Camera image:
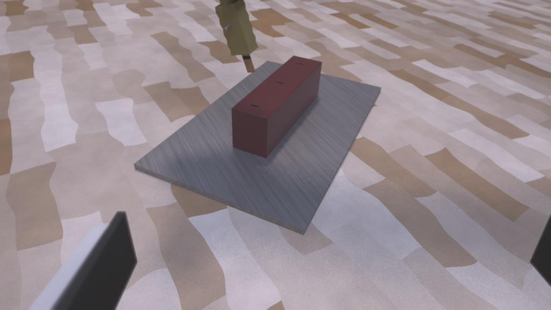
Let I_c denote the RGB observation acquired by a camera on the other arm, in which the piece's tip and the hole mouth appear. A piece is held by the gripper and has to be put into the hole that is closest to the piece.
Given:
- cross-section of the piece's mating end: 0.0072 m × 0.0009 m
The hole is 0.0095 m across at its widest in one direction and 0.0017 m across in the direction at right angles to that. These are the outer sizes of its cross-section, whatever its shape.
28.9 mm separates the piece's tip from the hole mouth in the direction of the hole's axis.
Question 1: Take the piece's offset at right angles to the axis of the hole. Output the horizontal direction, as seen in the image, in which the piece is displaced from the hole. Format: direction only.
left
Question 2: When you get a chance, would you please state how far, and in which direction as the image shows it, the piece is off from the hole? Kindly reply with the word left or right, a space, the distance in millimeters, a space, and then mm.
left 2 mm
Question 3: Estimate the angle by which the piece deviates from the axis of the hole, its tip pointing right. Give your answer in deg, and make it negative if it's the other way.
+18
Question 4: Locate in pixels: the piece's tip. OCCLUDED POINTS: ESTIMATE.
[251, 72]
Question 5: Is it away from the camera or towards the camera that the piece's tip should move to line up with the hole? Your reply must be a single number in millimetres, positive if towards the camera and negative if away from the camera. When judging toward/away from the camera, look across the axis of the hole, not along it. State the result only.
-2
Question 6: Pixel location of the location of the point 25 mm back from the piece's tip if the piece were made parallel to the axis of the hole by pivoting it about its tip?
[252, 38]
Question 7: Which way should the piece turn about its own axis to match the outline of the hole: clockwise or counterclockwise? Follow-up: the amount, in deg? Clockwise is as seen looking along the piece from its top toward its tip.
Unclear from this view: somewhere between 27° clockwise and 21° counterclockwise. I'd look again from closer, or from another side.
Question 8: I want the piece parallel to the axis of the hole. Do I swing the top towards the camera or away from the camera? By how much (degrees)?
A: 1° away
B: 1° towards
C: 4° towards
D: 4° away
C
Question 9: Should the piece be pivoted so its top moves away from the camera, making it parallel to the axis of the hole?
No
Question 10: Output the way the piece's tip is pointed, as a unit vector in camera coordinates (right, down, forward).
[0.27, 0.80, 0.54]
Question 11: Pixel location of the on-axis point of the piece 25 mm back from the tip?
[240, 39]
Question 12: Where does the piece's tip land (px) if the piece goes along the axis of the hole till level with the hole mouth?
[251, 106]
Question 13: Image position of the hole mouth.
[254, 105]
